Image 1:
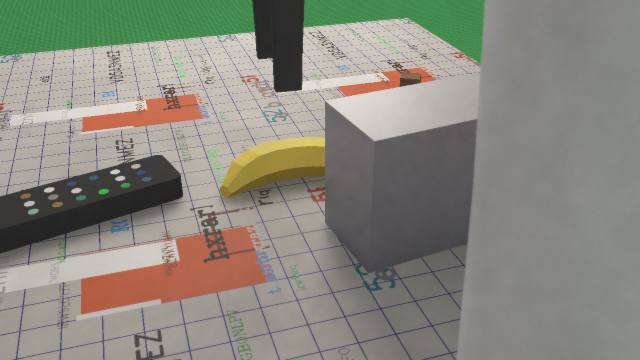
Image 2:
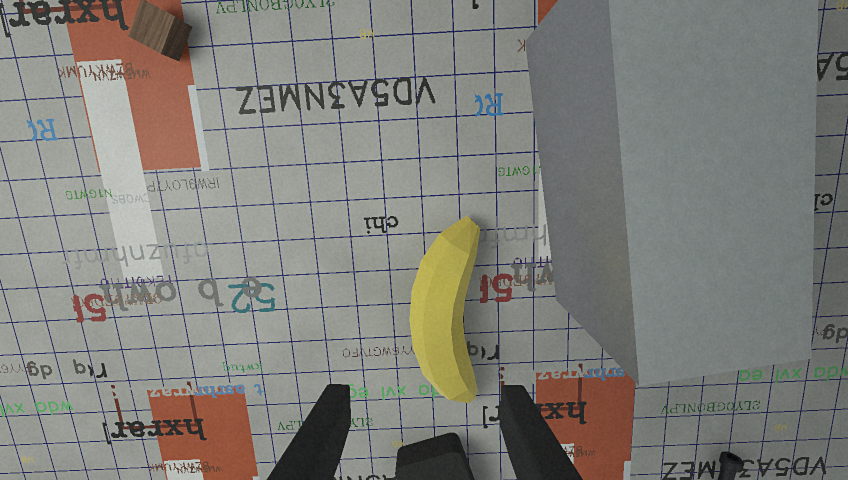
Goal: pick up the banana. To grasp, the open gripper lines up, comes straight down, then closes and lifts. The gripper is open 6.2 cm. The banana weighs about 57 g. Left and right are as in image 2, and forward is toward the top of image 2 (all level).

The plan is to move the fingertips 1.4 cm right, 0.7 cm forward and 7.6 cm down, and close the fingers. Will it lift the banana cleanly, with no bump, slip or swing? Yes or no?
Yes

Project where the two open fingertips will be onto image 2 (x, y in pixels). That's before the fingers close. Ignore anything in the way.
(396, 316) and (498, 316)
